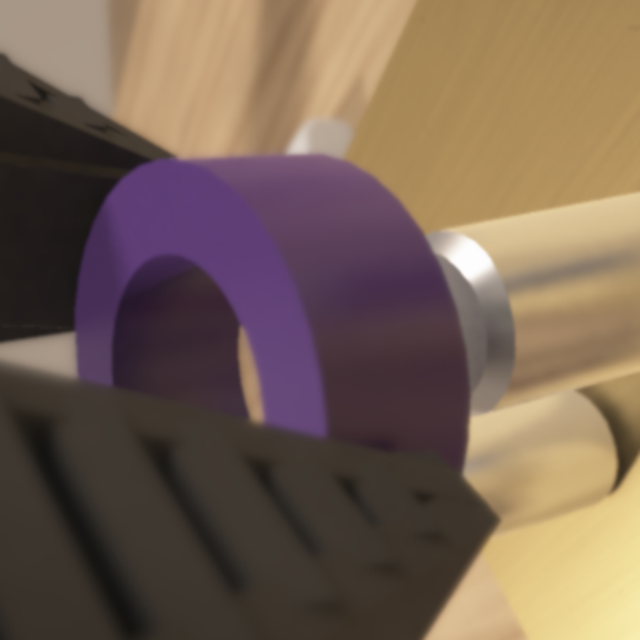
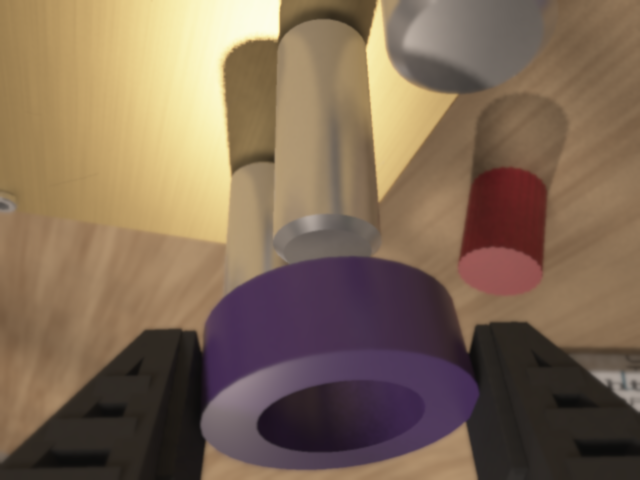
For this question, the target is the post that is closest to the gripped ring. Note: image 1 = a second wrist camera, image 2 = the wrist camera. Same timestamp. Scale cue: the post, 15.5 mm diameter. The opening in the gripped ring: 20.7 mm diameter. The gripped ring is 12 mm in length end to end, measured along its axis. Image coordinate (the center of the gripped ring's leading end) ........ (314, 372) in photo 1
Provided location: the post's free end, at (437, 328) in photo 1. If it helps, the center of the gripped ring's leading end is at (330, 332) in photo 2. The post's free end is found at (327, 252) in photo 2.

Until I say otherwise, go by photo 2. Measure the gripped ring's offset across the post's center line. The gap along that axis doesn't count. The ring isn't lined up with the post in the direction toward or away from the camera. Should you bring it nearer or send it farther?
Nearer
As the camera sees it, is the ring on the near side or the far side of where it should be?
the far side
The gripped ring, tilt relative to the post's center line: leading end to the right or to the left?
left
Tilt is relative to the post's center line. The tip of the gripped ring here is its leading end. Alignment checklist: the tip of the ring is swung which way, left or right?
left
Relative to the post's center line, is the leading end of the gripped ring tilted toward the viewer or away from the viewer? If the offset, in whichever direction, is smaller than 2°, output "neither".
away
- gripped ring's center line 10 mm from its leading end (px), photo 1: (207, 392)
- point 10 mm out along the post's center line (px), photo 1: (332, 353)
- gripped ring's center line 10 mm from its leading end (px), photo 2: (338, 401)
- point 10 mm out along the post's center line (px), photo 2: (329, 317)
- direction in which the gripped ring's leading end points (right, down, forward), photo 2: [-0.10, -0.77, 0.63]
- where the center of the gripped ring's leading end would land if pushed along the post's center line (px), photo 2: (327, 258)
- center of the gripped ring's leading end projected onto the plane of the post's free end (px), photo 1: (433, 344)
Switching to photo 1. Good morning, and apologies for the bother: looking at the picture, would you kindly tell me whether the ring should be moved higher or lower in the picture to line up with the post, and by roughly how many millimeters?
Higher, by 1.2 mm
